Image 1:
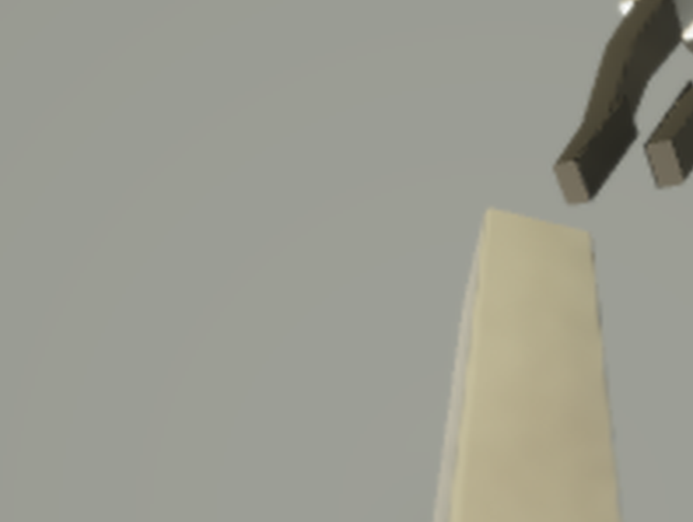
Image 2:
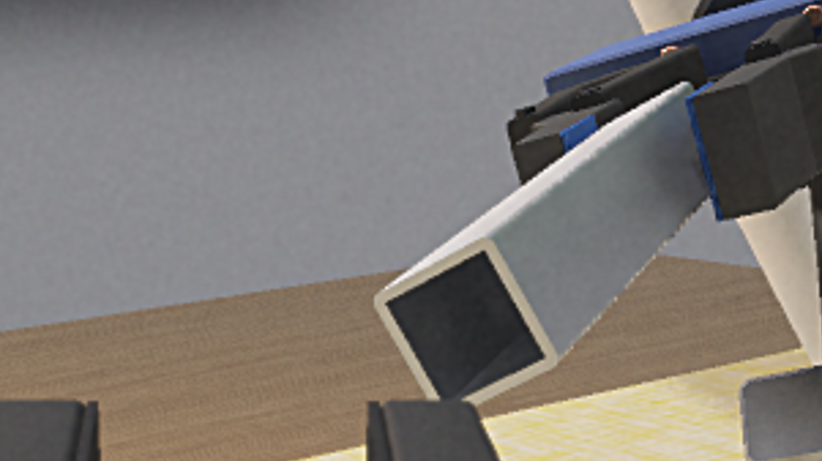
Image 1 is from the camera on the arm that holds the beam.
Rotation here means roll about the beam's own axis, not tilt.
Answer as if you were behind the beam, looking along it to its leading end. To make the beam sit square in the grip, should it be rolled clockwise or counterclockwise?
Counterclockwise

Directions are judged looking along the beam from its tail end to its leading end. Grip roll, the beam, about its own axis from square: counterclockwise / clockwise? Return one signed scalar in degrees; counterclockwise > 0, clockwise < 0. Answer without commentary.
-14

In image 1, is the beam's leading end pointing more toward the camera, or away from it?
Away

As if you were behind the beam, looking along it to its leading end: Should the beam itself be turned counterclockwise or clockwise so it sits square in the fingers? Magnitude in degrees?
Counterclockwise, 14 degrees
